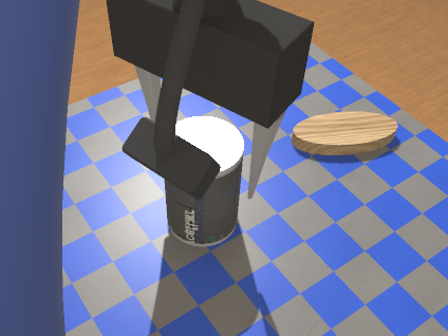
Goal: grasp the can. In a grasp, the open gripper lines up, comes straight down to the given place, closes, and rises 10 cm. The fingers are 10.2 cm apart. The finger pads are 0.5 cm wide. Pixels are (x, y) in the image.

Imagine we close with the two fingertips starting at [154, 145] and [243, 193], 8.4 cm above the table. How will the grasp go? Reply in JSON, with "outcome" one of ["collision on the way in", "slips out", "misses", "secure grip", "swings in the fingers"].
{"outcome": "secure grip"}
